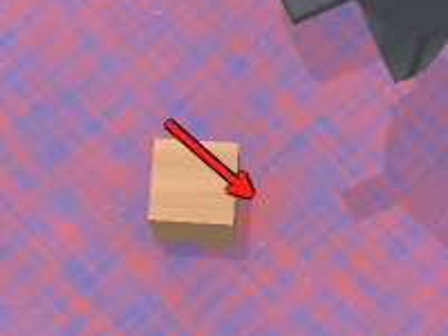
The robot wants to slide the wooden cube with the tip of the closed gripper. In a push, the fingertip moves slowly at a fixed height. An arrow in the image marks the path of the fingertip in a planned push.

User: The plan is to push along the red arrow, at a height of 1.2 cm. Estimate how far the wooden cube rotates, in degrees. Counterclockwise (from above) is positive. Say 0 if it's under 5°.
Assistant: -22
